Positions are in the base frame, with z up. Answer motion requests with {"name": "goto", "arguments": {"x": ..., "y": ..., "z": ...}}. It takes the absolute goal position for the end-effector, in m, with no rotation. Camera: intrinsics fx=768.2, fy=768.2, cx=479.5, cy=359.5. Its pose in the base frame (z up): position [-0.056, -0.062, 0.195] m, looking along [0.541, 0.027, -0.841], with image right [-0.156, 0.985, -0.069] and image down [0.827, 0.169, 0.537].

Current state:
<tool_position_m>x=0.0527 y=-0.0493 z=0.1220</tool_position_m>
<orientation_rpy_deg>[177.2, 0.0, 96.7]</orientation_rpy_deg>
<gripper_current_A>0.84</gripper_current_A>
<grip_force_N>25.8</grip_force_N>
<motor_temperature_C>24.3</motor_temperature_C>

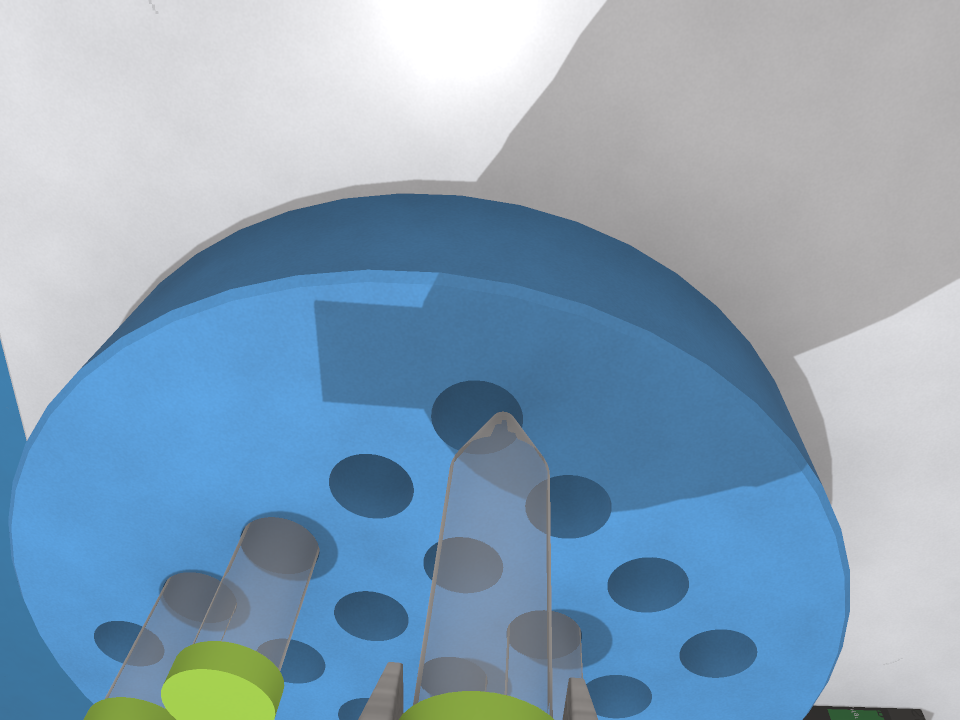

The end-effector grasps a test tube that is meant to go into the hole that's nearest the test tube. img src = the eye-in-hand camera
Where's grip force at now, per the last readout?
25.8 N
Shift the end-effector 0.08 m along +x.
{"name": "goto", "arguments": {"x": 0.1327, "y": -0.0493, "z": 0.1220}}
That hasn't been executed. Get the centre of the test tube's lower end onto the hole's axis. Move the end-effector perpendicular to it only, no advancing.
{"name": "goto", "arguments": {"x": 0.0556, "y": -0.0553, "z": 0.1220}}
